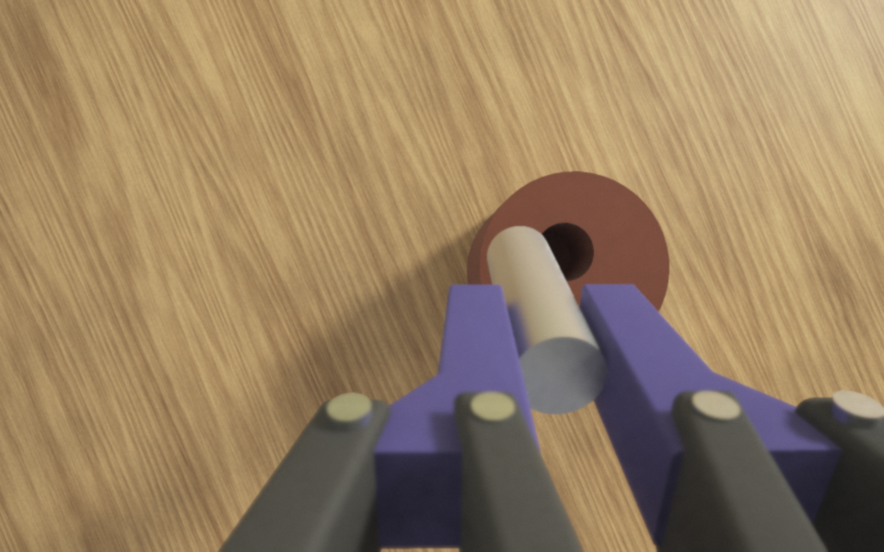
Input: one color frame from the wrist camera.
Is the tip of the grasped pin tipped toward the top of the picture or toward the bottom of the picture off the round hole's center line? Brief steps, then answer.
Tip at (518, 255)
30 mm back along its center line: (541, 324)
If it were straight, that would be at (550, 244)
The difference has a component of 80.2 px toward the bottom of the picture
At about 6.04 px/mm, that's 80.2 / 6.04 = 13.3 mm
Its rear end leans asin(13.3 / 30) = 26° that way, so its tip points toward the top of the picture
Answer: up
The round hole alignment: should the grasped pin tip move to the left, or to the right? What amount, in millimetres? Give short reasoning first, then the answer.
Tip at (518, 255), round hole at (564, 252)
Gap along the axis ≈ 12.4 mm
Pushed straight in, it lands at (508, 258)
Its miss has a component of 56.0 px to the left
Scale that way ≈ 4.12 px/mm
Offset = 56.0 / 4.12 = 13.6 mm
Answer: right, 13.6 mm
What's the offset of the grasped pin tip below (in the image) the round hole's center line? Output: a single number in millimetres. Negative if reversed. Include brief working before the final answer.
Tip at (518, 255), round hole at (564, 252)
Gap along the axis ≈ 12.4 mm
Pushed straight in, it lands at (508, 258)
Its miss has a component of 6.5 px toward the bottom of the picture
Scale that way ≈ 4.14 px/mm
Offset = 6.5 / 4.14 = 1.6 mm
Answer: 1.6
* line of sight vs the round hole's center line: 15°
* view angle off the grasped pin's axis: 24°
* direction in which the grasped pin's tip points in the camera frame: [-0.01, -0.42, 0.91]
